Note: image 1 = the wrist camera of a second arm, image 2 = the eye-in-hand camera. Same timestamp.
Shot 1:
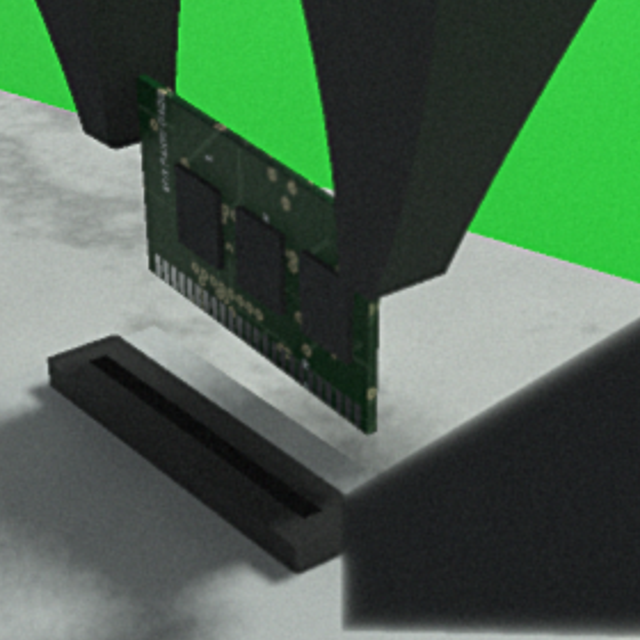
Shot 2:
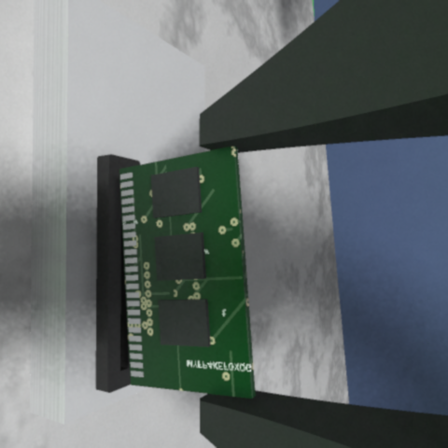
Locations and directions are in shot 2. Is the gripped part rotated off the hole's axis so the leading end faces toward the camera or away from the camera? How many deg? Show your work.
If it were straight, the gripped part would be seen about 48° from end-on
It's seen about 51° from end-on
Its back end leans 51 - 48 = 3° away from the camera, so its leading end points toward the camera
Final answer: toward, 3°
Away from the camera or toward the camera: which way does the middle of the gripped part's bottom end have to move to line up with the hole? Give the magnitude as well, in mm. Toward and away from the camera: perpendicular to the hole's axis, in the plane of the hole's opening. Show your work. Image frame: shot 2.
Shot 2: leading end at (126,275), hole at (124,271)
Shot 1: leading end at (256,347), hole at (198,431)
Let g be the gap along the axis, d the offset away from shot 2's camera, and s the offset downward in shot 2
s ≈ 0.9 mm
In shot 2 it looks 0.5 mm out along the axis: 0.74 g + 0.67 d = 0.5
In shot 1 it looks 11.2 mm out along the axis: 0.85 g - 0.24 d + 0.46 s = 11.2
Solving: g = 9.8 mm, d = -10.1 mm
Final answer: away, 10.1 mm
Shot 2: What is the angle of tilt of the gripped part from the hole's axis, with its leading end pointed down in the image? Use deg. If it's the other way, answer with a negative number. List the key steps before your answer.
Leading end at (126,275)
30 mm back along its center line: (242,269)
If it were straight, that would be at (239,281)
The difference has a component of 12.0 px up in the image
At about 4.99 px/mm, that's 12.0 / 4.99 = 2.4 mm
Its back end leans asin(2.4 / 30) = 5° that way, so its leading end points down in the image
Final answer: 5
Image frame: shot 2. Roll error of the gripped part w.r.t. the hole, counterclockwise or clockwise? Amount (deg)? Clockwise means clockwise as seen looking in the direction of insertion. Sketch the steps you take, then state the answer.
Across its leading end, its midline runs from (121,172) to (132,381)
Matched to the hole, that would run from (121,172) to (132,381)
So it's rolled about 0°
Final answer: 0°
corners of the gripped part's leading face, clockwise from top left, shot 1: (151,272), (160,269), (373,430), (364,435)
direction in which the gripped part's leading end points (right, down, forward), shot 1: [0.00, 0.77, 0.64]
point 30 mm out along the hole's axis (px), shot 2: (222,276)
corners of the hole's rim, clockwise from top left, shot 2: (121,173), (129,175), (128,368), (120,371)
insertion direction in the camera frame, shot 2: [-0.84, 0.02, 0.55]
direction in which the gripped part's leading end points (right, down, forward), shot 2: [-0.86, 0.09, 0.50]
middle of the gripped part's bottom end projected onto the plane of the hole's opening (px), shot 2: (97,273)
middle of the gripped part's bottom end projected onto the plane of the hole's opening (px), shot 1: (257,408)
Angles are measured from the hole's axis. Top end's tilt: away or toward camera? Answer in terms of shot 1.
toward
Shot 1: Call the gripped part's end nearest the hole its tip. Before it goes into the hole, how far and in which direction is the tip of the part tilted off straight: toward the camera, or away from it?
5° away from the camera
